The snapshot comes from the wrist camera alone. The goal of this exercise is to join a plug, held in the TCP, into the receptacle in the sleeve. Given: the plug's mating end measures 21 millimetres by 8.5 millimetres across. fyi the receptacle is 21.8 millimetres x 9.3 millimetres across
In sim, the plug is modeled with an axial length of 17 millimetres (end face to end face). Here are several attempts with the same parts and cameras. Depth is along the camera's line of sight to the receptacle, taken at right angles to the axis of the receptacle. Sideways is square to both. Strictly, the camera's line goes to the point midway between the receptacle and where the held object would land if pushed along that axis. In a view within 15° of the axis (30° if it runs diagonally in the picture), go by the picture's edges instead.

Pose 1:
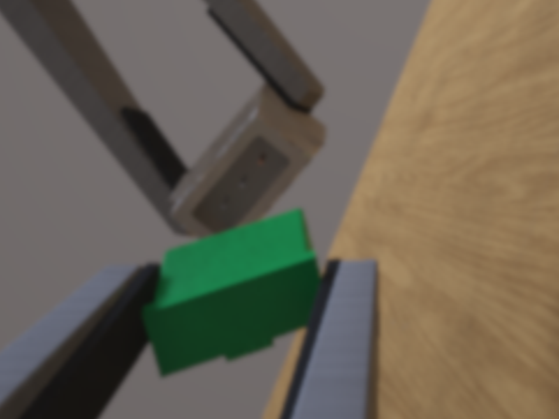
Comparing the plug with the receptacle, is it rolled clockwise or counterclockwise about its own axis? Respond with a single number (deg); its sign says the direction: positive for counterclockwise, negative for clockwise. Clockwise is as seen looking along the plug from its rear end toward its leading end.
-36
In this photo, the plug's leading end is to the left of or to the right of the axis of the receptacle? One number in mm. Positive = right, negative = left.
3.9
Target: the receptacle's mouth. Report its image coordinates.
(240, 187)

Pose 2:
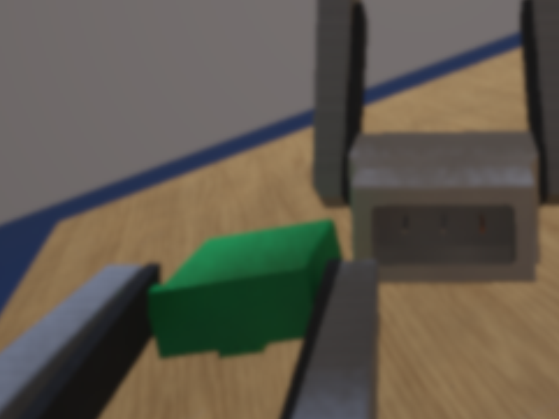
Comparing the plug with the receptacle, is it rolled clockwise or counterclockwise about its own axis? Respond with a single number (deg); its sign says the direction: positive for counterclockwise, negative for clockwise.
11
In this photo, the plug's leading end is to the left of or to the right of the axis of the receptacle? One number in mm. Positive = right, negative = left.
-23.6
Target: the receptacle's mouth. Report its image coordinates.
(443, 235)

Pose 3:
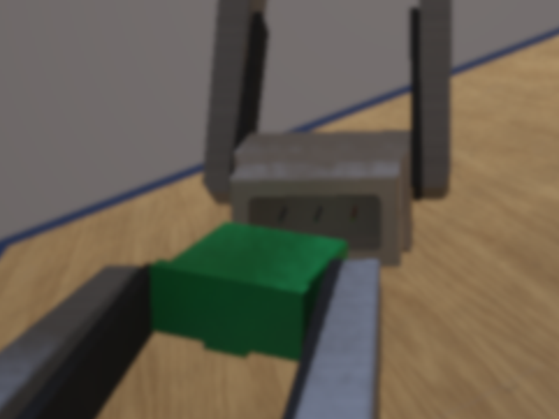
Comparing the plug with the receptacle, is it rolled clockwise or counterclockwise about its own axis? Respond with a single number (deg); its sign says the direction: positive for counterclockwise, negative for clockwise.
-3
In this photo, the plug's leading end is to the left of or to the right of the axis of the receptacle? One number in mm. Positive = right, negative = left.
-2.5
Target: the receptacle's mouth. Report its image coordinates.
(314, 223)
